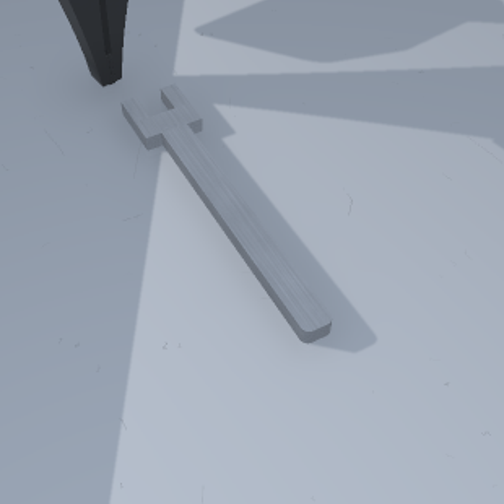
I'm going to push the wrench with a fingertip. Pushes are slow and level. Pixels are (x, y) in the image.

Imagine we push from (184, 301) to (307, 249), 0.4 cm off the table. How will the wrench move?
It slides, and turns counterclockwise by about 20° (seen from above).
